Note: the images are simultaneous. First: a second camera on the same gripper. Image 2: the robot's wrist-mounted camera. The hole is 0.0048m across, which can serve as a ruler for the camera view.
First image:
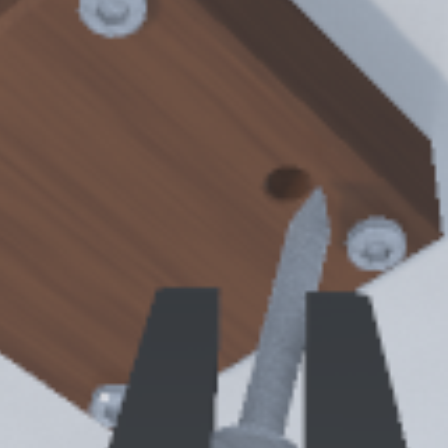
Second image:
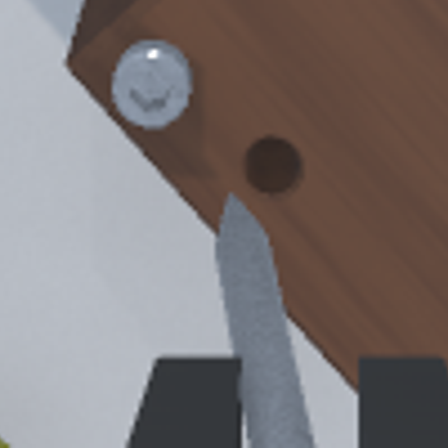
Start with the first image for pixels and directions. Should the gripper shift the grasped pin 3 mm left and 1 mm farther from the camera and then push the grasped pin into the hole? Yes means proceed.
No. Tilt the grasped pin's back end 11 degrees right, pivoting on its leading end. Then make that move, and push it straight in.
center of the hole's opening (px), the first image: [288, 186]
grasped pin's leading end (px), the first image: [319, 189]
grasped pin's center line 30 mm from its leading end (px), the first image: [269, 395]
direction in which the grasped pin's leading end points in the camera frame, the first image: [0.17, -0.72, 0.67]
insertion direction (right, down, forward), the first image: [-0.01, -0.73, 0.69]
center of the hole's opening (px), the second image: [271, 168]
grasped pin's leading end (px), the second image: [231, 197]
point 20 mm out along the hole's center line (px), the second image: [259, 335]
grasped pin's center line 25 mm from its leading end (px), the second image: [276, 418]
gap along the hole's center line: 2 mm
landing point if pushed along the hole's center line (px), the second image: [233, 183]
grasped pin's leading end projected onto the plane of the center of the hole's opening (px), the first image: [319, 178]

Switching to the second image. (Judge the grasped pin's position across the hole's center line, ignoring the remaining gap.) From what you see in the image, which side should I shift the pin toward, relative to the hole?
The right

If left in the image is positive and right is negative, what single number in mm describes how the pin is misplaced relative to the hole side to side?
+3 mm
